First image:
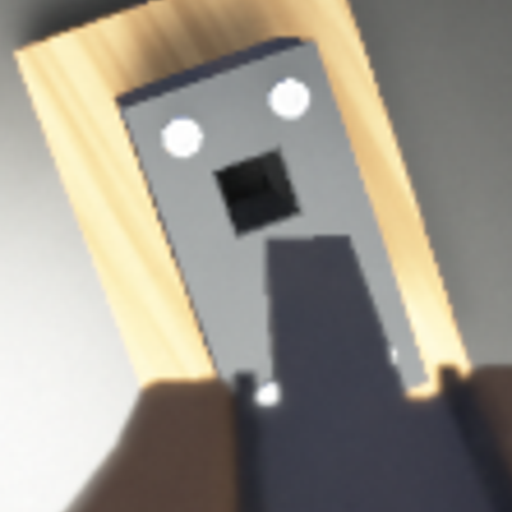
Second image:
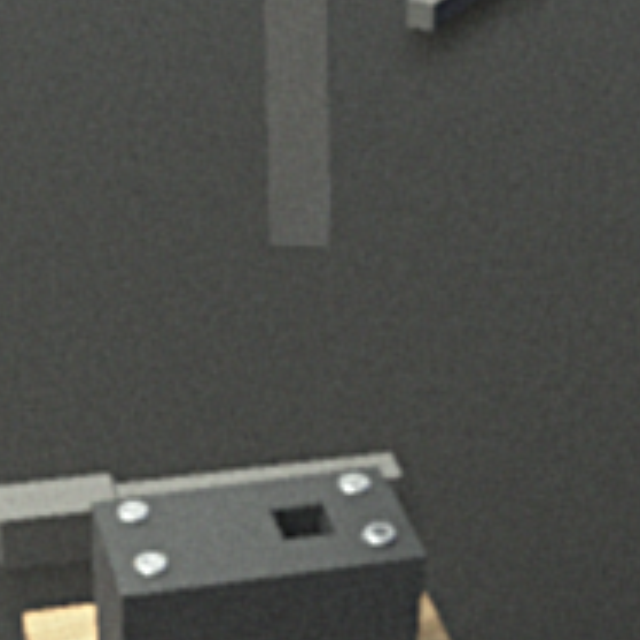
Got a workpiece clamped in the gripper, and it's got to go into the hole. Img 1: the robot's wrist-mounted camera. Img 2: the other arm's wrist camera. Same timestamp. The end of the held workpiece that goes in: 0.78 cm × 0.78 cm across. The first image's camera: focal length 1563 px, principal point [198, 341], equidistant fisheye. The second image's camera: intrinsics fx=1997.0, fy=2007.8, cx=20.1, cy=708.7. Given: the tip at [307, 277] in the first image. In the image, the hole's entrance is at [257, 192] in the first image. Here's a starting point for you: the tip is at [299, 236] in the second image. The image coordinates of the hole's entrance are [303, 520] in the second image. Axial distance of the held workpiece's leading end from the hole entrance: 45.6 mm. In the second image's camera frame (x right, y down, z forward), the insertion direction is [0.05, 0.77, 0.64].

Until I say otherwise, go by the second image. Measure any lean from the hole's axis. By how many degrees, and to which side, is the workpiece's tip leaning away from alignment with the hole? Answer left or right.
3 degrees, right
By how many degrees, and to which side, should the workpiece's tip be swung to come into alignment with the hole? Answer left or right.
3 degrees, left
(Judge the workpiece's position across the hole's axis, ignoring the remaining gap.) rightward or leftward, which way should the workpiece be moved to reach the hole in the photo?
rightward
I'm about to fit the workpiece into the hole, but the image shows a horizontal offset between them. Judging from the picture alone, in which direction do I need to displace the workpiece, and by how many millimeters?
Right, 2.5 mm.
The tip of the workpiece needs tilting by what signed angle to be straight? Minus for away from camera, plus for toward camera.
-7°
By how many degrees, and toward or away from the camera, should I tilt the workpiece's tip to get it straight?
7 degrees, away from the camera.
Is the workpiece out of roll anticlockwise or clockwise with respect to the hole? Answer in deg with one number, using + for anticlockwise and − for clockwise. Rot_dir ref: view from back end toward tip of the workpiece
-17
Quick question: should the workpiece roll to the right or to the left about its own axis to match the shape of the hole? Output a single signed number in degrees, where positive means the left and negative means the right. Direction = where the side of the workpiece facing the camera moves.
-17
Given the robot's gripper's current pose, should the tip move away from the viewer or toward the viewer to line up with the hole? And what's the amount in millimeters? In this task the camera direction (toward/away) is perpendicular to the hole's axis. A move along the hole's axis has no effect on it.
toward, 1.7 mm
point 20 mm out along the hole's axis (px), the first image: [282, 213]
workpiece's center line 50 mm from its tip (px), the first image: [347, 462]
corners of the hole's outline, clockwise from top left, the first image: [214, 172], [278, 148], [300, 212], [237, 235]
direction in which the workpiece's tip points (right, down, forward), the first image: [0.02, -0.27, 0.96]
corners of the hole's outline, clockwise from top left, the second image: [270, 508], [323, 501], [338, 532], [284, 539]
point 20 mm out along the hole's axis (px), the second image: [309, 405]
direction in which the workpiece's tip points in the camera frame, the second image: [0.09, 0.84, 0.54]
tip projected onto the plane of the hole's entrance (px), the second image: [287, 513]
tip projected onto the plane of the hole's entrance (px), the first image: [244, 213]
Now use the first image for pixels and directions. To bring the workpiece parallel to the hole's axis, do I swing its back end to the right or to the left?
right
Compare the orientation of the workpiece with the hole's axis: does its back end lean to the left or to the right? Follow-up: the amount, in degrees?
left, 7 deg
